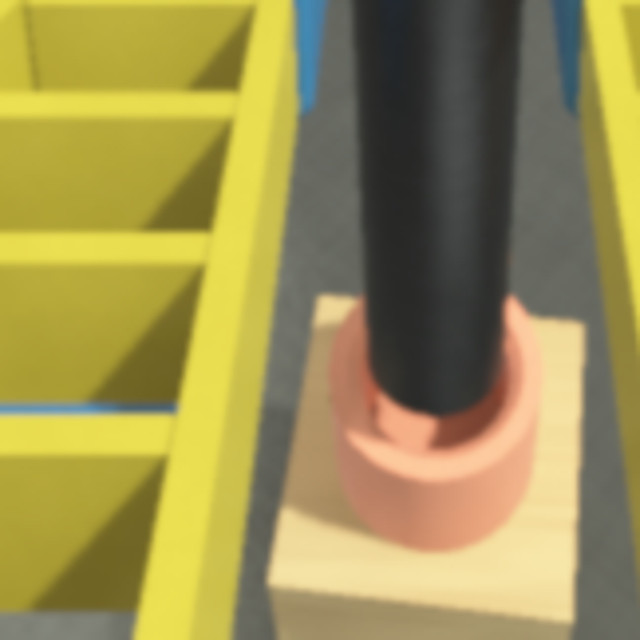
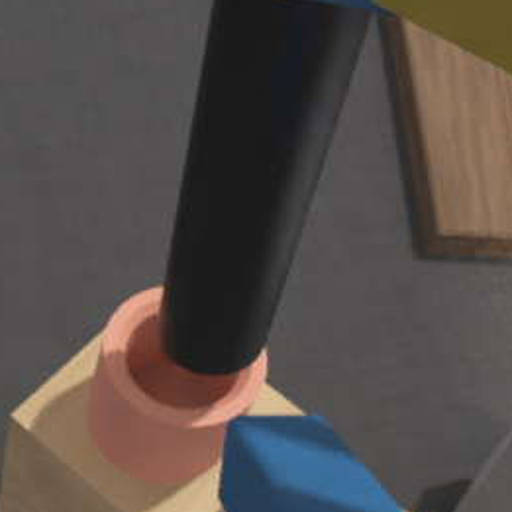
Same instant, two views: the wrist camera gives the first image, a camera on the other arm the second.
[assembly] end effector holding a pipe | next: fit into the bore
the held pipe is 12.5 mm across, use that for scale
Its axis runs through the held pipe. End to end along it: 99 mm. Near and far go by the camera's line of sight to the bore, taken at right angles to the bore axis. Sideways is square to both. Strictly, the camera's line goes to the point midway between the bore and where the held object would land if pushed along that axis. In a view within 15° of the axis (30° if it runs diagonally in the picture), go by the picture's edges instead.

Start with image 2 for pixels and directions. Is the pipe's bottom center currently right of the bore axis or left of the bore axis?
Right

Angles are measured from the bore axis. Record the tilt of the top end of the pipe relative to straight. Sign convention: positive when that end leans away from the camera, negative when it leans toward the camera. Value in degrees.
1.6°

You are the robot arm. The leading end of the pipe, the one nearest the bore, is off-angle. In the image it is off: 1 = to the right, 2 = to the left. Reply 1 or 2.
1

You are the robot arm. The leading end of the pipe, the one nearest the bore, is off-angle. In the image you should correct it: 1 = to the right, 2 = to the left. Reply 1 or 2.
2

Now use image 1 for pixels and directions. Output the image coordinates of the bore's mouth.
(435, 367)

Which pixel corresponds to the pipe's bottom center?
(435, 350)

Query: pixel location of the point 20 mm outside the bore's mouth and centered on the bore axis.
(435, 257)

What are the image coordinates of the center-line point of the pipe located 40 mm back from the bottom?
(437, 43)

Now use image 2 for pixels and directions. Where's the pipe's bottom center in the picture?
(210, 331)

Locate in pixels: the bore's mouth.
(184, 353)

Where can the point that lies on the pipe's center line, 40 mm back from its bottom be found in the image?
(276, 66)

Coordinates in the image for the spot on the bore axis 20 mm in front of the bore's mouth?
(222, 260)

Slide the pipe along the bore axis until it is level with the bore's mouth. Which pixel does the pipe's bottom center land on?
(197, 361)

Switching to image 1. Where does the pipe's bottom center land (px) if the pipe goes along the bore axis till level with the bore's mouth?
(435, 387)

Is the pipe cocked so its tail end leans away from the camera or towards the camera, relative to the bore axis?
Away
